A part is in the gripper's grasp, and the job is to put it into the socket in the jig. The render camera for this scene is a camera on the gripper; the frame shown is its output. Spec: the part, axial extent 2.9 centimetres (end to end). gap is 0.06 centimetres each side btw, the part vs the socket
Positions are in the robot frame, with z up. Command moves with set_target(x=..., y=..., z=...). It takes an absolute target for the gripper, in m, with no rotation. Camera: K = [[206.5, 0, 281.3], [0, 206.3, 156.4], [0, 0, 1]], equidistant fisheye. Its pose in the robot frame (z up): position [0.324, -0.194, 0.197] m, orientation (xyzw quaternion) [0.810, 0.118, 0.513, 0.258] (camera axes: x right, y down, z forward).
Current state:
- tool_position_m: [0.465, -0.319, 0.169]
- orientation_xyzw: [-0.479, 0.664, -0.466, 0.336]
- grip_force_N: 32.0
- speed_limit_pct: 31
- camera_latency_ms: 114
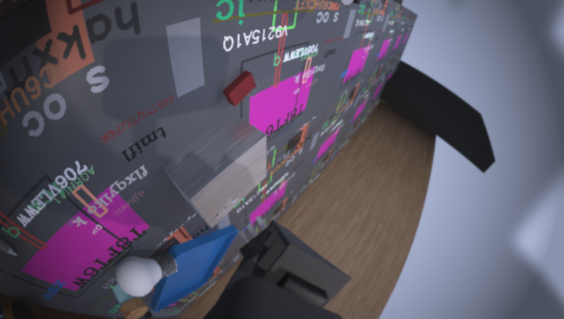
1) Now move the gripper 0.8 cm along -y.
set_target(x=0.465, y=-0.327, z=0.169)
